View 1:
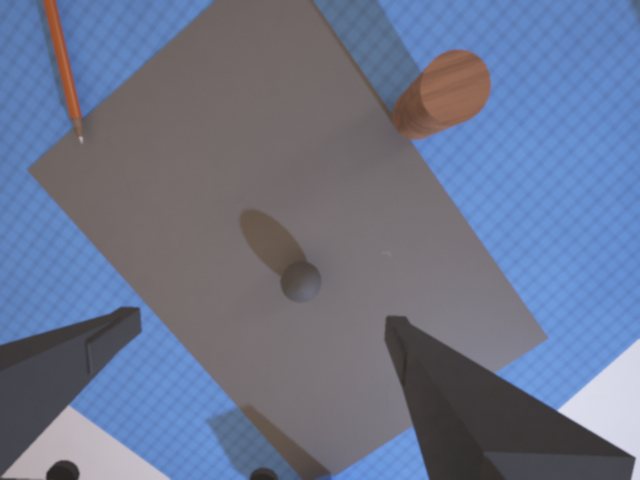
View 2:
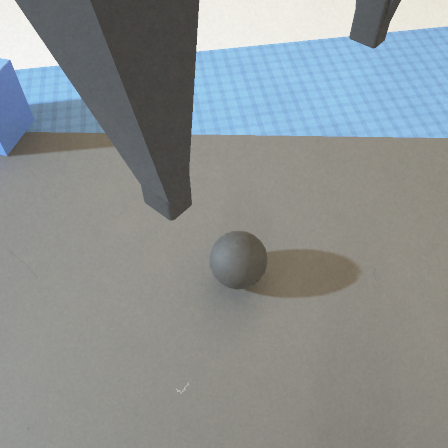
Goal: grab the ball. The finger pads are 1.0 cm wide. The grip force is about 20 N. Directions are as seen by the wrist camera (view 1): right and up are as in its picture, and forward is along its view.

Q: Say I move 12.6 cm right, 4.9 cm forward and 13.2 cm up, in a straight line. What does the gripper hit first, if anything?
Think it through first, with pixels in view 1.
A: Path of the gripper's tip: (262, 324) to (488, 80)
Height above the table: 11.2 cm to 3.8 cm
Nothing is in the way.
Answer: Nothing
